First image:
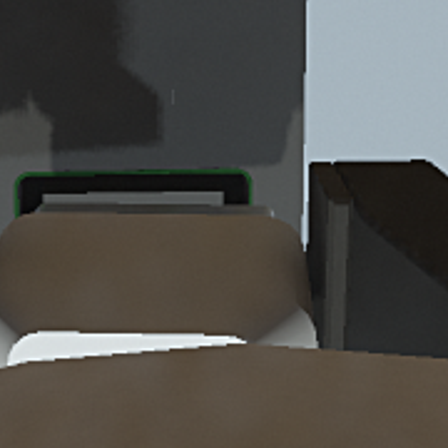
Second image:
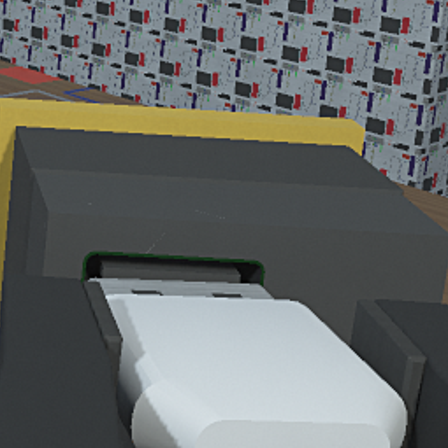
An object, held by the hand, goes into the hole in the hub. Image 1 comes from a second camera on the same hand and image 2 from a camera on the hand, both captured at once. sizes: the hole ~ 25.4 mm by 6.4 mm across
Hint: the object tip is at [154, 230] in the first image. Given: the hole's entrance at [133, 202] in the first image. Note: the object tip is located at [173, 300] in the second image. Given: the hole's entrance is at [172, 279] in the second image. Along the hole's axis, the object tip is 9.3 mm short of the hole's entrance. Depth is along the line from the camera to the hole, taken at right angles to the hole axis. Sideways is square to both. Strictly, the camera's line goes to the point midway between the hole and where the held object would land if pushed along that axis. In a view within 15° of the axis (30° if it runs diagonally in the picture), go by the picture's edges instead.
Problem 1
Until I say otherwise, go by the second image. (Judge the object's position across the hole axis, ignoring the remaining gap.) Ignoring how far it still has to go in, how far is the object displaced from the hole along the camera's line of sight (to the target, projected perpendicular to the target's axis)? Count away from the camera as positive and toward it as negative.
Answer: -2 mm
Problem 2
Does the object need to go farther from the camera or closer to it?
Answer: Farther from the camera, by 2 mm.
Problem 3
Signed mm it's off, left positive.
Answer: 1 mm
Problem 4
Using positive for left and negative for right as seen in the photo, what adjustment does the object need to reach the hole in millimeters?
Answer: -1 mm
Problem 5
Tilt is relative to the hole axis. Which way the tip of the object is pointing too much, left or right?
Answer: It points too much to the left.
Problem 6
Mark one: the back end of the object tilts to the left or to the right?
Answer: right
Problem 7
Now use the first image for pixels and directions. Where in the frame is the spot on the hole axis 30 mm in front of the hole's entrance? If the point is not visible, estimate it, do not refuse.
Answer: [138, 278]
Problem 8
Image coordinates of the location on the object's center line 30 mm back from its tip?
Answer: [139, 329]
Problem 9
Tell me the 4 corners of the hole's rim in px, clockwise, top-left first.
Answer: [17, 176], [248, 172], [248, 228], [19, 231]
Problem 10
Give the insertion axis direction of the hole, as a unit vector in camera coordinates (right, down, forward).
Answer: [0.01, -0.29, 0.96]
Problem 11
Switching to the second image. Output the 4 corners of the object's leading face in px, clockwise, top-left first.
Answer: [86, 276], [264, 283], [258, 324], [81, 317]
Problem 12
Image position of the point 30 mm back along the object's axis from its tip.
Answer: [255, 405]
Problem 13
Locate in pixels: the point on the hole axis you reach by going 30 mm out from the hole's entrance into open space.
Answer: [229, 381]
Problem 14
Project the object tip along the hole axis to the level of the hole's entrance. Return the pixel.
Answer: [158, 273]
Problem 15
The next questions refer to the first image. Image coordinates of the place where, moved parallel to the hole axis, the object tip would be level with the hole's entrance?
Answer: [152, 208]
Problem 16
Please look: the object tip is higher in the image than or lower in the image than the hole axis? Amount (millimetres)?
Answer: lower, 1 mm
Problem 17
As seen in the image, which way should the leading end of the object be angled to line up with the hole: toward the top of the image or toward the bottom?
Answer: bottom
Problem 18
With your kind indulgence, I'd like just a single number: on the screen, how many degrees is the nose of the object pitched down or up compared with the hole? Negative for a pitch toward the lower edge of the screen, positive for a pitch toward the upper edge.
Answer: +2.5°
